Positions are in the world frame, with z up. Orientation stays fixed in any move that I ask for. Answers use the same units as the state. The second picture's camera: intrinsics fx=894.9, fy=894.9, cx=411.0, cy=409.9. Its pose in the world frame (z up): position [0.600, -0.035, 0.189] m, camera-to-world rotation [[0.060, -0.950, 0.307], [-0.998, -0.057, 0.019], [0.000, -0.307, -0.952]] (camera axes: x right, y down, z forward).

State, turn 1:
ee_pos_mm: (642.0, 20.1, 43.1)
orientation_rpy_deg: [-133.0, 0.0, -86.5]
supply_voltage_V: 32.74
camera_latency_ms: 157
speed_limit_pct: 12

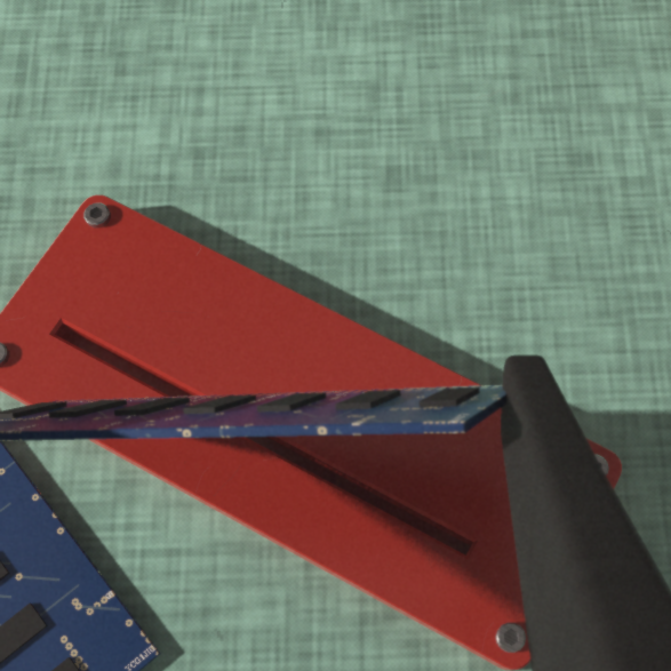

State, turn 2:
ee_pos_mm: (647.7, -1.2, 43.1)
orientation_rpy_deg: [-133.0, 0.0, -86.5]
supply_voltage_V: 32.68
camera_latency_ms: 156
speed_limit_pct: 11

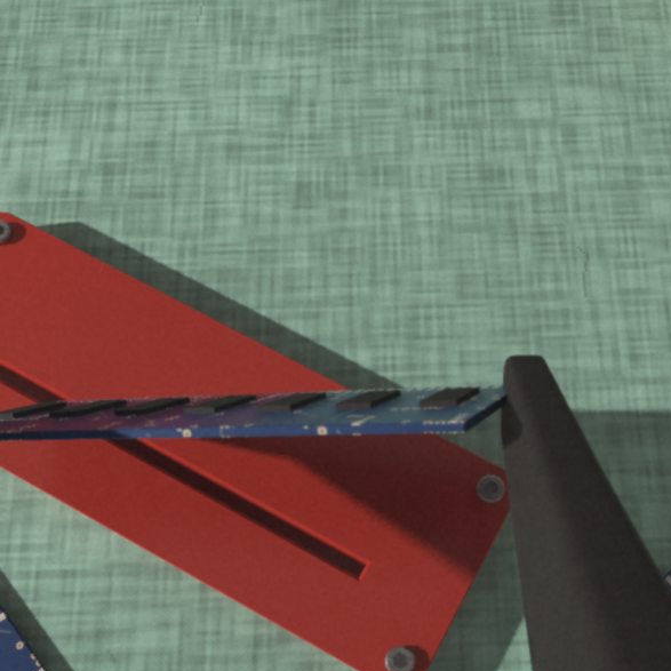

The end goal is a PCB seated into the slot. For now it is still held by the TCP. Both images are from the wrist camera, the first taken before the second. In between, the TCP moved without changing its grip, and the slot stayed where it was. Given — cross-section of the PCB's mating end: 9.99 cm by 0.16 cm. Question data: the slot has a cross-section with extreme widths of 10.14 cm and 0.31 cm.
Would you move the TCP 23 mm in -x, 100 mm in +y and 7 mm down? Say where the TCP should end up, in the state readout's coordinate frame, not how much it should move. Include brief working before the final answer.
Now at (647.7, -1.2, 43.1)
Move by (-23.0, 100.0, -7.0)
x: 647.7 - 23.0 = 624.7
y: -1.2 + 100.0 = 98.8
z: 43.1 - 7.0 = 36.1
Answer: (624.7, 98.8, 36.1)

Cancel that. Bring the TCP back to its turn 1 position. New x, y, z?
(642.0, 20.1, 43.1)
